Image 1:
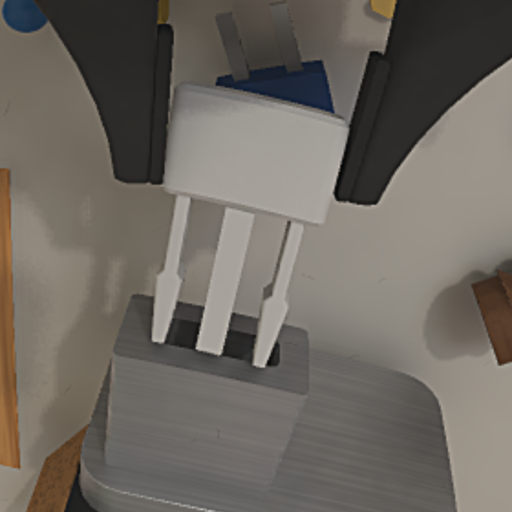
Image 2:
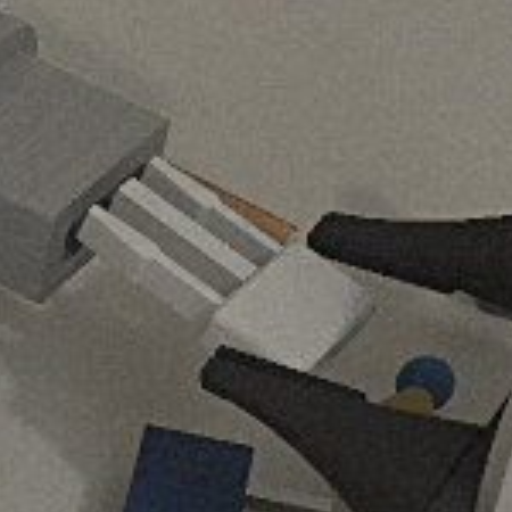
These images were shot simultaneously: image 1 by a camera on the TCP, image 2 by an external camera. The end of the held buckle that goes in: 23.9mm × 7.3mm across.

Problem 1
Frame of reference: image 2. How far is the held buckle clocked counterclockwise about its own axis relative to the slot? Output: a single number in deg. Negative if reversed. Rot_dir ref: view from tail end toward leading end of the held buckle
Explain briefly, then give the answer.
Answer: Across its leading end, its midline runs from x=109, y=211 to x=123, y=182
Matched to the slot, that would run from x=109, y=210 to x=123, y=182
So it's rolled about 2° clockwise
So: -2

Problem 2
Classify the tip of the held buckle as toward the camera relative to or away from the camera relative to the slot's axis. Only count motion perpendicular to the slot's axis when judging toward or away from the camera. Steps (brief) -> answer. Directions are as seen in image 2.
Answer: Image 2: leading end at x=116, y=196, slot at x=104, y=212
Image 1: leading end at x=209, y=345, slot at x=216, y=340
Let g be the gap along the axis, d the offset away from image 2's camera, and s the offset downward in image 2
s ≈ -3.3 mm
In image 2 it looks 0.6 mm out along the axis: 0.94 g + 0.35 d = 0.6
In image 1 it looks -0.9 mm across the axis (right is positive): -0.78 d + 0.63 s = -0.9
Solving: g = 1.2 mm, d = -1.5 mm
So: Toward

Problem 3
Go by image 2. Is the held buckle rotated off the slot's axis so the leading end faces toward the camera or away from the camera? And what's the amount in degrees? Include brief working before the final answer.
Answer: If it were straight, the held buckle would be seen about 70° from end-on
It's seen about 77° from end-on
Its tail end leans 77 - 70 = 7° away from the camera, so its leading end points toward the camera
So: Toward, 7 degrees

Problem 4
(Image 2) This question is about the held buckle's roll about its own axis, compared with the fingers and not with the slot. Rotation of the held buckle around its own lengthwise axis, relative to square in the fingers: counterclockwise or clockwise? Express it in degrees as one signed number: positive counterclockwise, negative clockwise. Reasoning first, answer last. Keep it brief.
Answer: Across its leading end, its midline runs from x=109, y=211 to x=123, y=182
Square in the fingers, that would run from x=111, y=208 to x=121, y=184
So it's rolled about 11° clockwise
So: -11

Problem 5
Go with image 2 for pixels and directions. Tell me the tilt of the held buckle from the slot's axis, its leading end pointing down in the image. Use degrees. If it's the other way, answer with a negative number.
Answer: -9

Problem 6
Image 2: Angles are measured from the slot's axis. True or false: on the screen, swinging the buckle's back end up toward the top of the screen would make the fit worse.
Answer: False
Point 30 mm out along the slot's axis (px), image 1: x=245, y=204
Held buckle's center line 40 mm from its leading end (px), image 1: x=255, y=138
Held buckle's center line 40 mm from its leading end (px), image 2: x=297, y=328
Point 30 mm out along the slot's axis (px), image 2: x=250, y=284
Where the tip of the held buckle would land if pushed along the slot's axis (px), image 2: x=110, y=193
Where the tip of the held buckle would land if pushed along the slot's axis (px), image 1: x=208, y=350

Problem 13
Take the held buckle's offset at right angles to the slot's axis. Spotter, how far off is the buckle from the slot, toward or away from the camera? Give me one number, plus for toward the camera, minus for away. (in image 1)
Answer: +3.5 mm

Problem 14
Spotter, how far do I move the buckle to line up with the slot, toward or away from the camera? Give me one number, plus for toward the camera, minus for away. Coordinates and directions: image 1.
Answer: -3.5 mm
